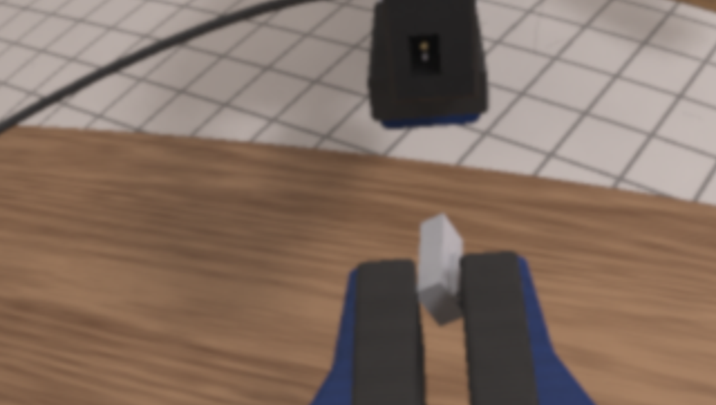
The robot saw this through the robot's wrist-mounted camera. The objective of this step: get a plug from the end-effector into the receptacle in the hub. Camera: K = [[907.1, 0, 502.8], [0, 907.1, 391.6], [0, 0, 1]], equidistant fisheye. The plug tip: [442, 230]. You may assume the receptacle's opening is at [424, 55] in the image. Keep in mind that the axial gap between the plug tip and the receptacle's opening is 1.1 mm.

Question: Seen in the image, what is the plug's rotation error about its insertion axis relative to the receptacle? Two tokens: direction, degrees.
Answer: anticlockwise 25.9
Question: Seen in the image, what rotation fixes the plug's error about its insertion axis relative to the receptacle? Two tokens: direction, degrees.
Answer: clockwise 25.9
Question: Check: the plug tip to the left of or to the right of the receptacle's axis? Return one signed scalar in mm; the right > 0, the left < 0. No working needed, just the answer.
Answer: 1.6
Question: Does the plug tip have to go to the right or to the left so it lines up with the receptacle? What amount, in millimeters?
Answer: 1.6 mm left
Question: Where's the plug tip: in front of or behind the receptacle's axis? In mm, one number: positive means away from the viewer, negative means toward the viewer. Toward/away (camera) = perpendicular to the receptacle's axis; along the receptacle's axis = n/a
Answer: 34.5
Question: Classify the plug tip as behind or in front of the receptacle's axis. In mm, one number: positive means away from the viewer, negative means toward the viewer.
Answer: 34.5
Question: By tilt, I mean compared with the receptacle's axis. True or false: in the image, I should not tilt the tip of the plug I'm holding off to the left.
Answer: False
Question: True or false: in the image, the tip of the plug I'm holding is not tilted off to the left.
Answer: True
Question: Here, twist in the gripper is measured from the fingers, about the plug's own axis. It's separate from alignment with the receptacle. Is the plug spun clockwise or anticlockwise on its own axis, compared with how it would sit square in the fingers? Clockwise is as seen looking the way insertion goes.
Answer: Anticlockwise
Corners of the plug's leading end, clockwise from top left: [421, 222], [443, 212], [462, 239], [440, 249]
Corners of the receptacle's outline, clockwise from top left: [407, 35], [438, 33], [441, 74], [411, 77]
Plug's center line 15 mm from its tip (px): [440, 284]
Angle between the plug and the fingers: 3.6 degrees
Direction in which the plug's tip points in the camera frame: [-0.03, -0.73, 0.68]
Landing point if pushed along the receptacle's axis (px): [441, 227]
